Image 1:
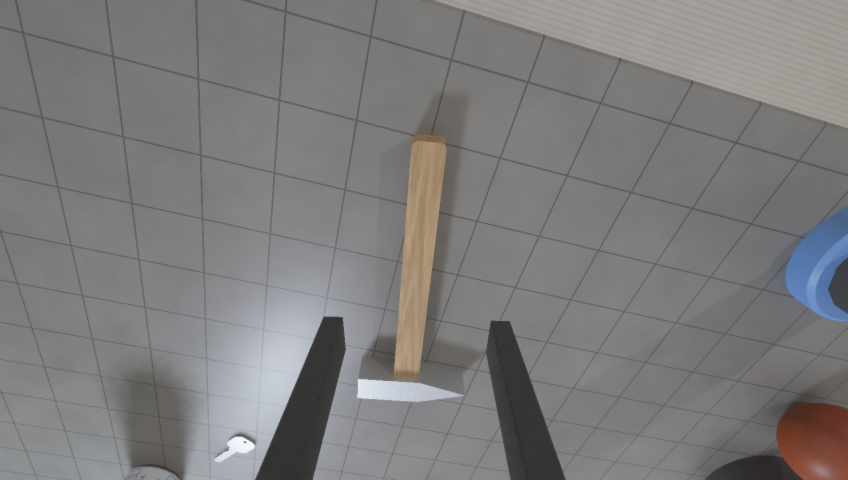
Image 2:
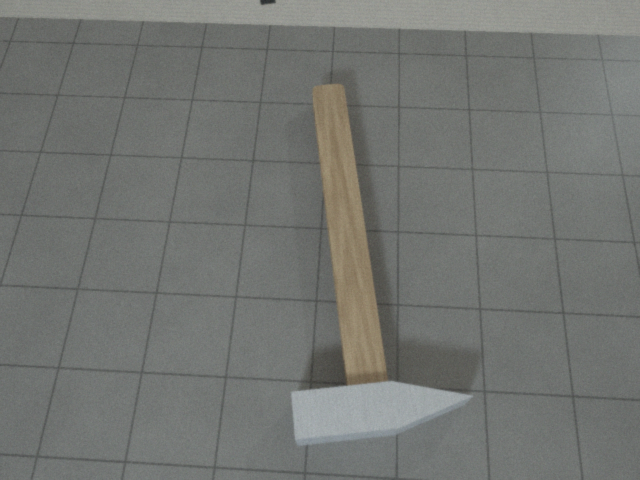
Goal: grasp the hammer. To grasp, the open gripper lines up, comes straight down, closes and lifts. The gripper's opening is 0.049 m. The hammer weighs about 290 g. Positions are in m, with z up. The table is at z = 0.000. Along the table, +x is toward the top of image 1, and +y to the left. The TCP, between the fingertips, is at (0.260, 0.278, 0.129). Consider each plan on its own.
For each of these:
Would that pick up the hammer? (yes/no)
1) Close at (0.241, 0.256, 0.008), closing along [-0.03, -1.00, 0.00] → no
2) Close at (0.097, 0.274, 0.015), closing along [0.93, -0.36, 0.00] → yes
